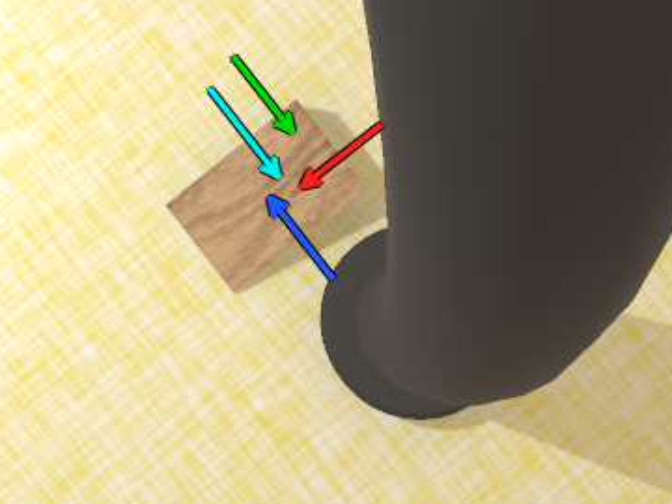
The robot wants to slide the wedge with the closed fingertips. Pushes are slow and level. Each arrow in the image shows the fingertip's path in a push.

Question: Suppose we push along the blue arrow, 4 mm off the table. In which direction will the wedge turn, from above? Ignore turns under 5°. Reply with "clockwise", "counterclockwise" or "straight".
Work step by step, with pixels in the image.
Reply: The push goes from (332, 277) to (270, 198).
In the image, it goes mostly up.
The center of mass is at (281, 184).
The push's line passes left of the center of mass.
Pushing up, left of the center of mass, turns it clockwise.
Answer: clockwise
